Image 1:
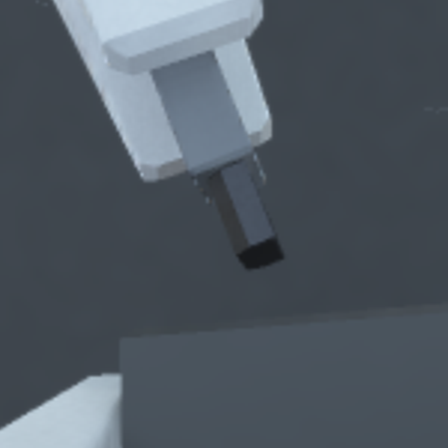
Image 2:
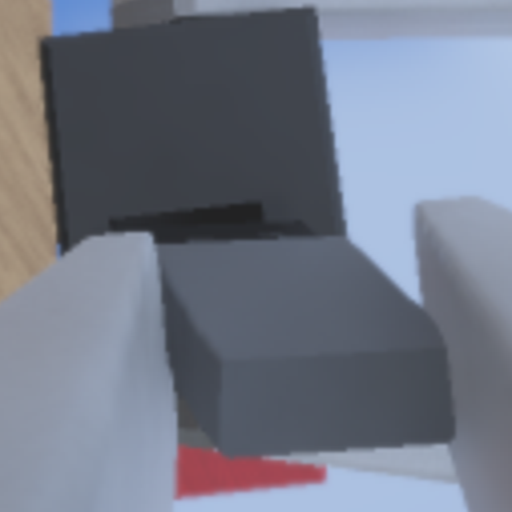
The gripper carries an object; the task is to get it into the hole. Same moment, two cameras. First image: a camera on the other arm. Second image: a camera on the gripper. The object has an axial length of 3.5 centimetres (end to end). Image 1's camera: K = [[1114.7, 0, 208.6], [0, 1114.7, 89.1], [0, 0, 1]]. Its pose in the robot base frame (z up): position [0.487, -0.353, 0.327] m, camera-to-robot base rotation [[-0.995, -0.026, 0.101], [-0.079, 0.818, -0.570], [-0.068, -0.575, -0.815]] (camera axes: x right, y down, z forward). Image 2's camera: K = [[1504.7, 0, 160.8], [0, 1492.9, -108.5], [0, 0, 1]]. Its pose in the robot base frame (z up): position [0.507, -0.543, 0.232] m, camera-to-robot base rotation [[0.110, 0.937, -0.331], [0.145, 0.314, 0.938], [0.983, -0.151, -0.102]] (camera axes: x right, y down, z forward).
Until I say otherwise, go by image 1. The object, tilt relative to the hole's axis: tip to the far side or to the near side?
far side
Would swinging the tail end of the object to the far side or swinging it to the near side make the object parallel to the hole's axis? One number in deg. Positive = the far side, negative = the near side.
10
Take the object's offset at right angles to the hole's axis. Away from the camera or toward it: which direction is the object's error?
Toward the camera.
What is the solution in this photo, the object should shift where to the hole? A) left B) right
B
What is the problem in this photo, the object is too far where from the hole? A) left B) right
A
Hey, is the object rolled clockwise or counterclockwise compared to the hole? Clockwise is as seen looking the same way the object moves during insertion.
clockwise
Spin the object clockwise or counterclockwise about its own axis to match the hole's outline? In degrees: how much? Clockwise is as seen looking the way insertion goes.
counterclockwise, 6 degrees
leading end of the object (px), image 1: (261, 257)
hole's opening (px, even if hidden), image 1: (280, 357)
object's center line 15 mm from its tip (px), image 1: (211, 131)
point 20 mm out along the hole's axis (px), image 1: (264, 182)
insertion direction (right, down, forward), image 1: [0.06, 0.87, -0.48]
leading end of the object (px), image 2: (224, 247)
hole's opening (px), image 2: (188, 237)
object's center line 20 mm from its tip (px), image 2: (283, 325)
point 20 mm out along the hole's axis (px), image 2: (188, 242)
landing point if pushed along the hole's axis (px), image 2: (222, 244)
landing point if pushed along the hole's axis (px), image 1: (269, 350)
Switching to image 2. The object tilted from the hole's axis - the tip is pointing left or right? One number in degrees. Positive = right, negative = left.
-11
